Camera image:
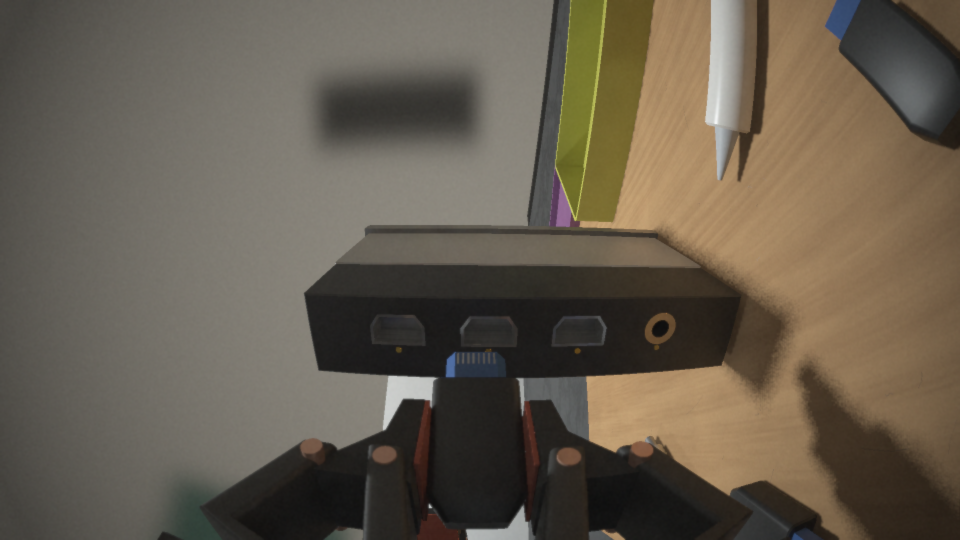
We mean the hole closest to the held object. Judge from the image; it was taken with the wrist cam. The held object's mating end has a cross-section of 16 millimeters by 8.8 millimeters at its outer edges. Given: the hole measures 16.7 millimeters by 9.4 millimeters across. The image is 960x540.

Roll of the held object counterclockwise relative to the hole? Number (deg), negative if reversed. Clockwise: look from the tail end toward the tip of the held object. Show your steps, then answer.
Across its tip, its midline runs from (447, 360) to (504, 360)
Matched to the hole, that would run from (447, 360) to (504, 360)
So it's rolled about 0°
Final answer: 0

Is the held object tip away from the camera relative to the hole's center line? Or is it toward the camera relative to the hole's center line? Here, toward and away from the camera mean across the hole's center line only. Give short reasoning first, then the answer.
Tip at (476, 360), hole at (489, 331)
Gap along the axis ≈ 20.1 mm
Pushed straight in, it lands at (476, 327)
Its miss has a component of 4.3 px toward the camera
Scale that way ≈ 2.7 px/mm
Offset = 4.3 / 2.7 = 1.6 mm
Final answer: Toward

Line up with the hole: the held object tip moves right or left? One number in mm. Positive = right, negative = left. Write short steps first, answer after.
Tip at (476, 360), hole at (489, 331)
Gap along the axis ≈ 20.1 mm
Pushed straight in, it lands at (476, 327)
Its miss has a component of 12.5 px left
Scale that way ≈ 3.06 px/mm
Offset = 12.5 / 3.06 = 4.1 mm
Final answer: +4.1

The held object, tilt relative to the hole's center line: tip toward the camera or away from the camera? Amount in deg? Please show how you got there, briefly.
If it were straight, the held object would be seen about 32° from end-on
It's seen about 55° from end-on
Its tail end leans 55 - 32 = 23° away from the camera, so its tip points toward the camera
Final answer: Toward, 23 degrees
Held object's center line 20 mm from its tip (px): (476, 425)
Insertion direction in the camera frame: [0.00, -0.32, 0.95]
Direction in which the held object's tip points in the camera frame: [-0.01, -0.66, 0.75]
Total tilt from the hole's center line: 22 degrees
